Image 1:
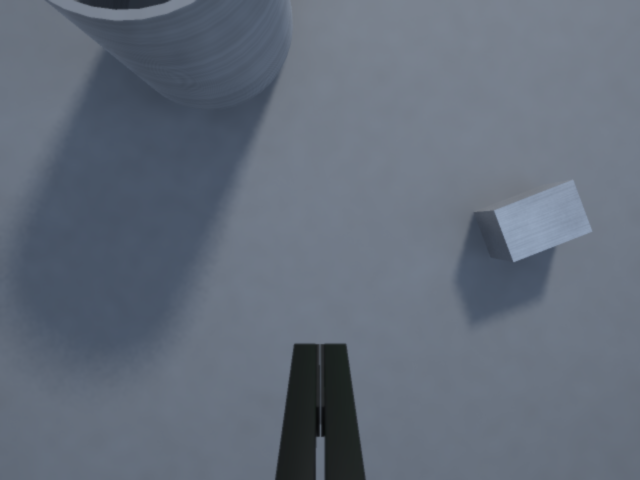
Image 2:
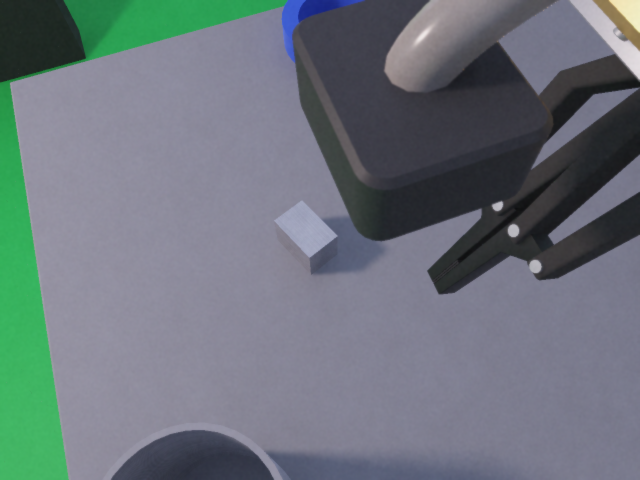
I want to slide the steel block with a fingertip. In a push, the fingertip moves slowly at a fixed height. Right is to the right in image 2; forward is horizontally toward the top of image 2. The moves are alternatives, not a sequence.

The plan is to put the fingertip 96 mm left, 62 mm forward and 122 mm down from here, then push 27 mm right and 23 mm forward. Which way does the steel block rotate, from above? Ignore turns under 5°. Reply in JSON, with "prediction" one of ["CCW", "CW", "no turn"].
{"prediction": "CW"}

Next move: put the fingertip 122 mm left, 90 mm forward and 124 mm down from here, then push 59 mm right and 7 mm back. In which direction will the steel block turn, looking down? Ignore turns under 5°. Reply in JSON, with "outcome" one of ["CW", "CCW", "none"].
{"outcome": "CW"}

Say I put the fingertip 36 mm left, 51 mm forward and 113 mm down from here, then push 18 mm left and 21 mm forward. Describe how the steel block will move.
It slides along with almost no turn.

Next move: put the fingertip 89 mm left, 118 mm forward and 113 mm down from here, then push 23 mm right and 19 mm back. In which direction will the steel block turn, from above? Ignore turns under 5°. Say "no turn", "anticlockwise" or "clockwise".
clockwise

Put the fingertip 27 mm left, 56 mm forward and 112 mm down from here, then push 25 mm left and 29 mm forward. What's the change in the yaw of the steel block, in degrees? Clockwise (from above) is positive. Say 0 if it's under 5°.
-22

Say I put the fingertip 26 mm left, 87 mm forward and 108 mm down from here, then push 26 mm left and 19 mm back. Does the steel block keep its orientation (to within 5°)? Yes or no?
No

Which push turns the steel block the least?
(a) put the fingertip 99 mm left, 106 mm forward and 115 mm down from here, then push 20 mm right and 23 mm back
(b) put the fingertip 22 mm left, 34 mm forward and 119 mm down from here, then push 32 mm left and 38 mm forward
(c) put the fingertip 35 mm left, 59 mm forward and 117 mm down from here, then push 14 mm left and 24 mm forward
(b)

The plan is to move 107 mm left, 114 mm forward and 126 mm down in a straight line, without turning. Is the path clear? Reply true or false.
false
